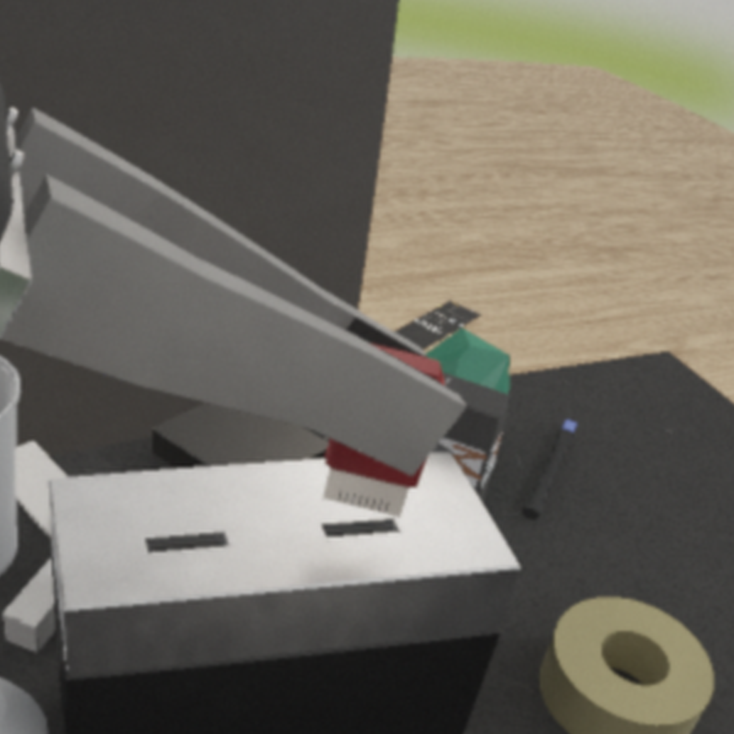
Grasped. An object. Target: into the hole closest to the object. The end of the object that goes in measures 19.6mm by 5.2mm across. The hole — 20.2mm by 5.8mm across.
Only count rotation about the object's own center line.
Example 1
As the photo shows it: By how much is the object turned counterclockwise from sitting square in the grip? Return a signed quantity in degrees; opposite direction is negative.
-22
